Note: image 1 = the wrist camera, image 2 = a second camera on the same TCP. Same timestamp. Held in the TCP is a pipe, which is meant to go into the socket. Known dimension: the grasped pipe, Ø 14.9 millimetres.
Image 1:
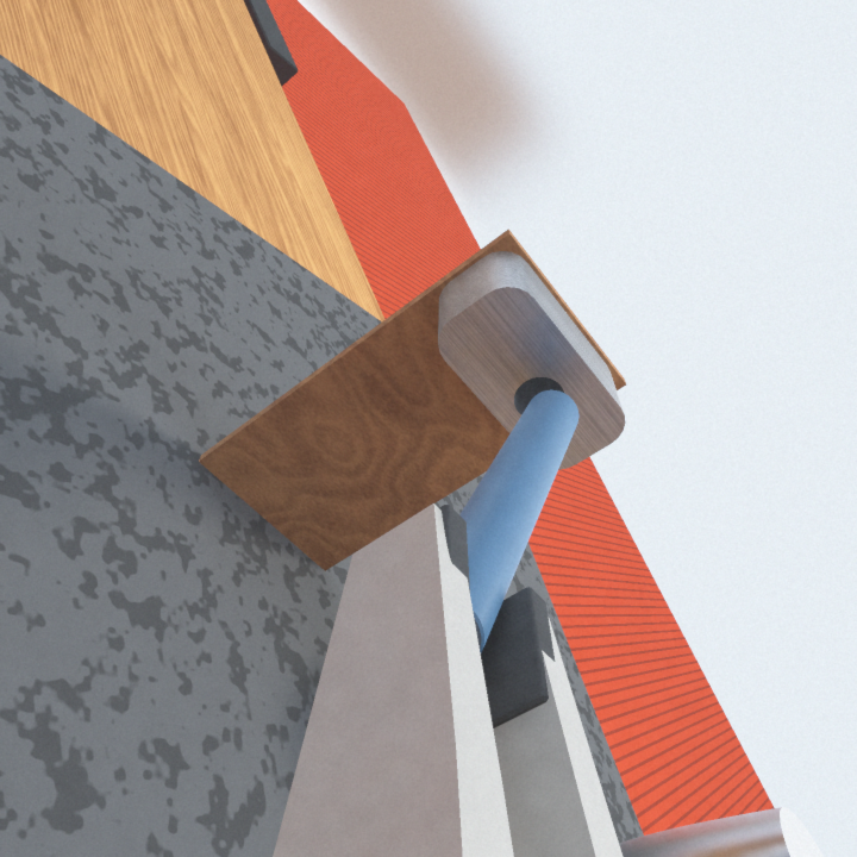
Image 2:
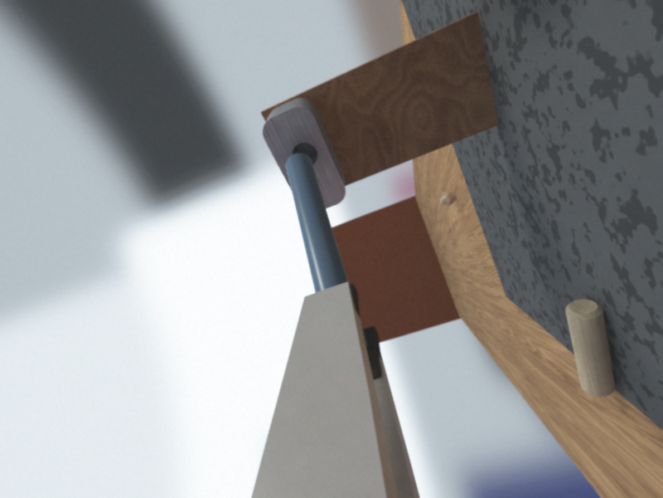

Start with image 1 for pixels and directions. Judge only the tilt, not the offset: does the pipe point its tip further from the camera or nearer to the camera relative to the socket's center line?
further
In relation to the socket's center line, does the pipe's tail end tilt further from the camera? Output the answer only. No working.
no
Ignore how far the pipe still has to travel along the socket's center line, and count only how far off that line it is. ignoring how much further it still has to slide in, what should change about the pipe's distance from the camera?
make it farther
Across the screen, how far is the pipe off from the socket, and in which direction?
3 mm to the right
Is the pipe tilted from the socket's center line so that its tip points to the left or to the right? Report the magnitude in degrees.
13° right
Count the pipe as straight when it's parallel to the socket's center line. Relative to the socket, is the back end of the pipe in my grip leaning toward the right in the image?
No
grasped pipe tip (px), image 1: [552, 415]
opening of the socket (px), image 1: [539, 399]
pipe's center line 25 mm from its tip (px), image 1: [537, 445]
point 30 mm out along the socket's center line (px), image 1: [550, 457]
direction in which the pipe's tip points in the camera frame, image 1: [0.29, -0.32, 0.90]
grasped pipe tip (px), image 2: [298, 164]
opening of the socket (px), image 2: [304, 155]
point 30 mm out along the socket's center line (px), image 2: [301, 174]
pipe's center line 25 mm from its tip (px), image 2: [306, 193]
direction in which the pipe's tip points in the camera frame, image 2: [-0.22, -0.75, 0.63]
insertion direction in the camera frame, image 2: [-0.01, -0.54, 0.84]
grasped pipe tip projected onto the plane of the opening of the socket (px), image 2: [300, 157]
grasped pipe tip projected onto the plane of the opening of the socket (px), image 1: [548, 393]
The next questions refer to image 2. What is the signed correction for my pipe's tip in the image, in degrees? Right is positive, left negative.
15°
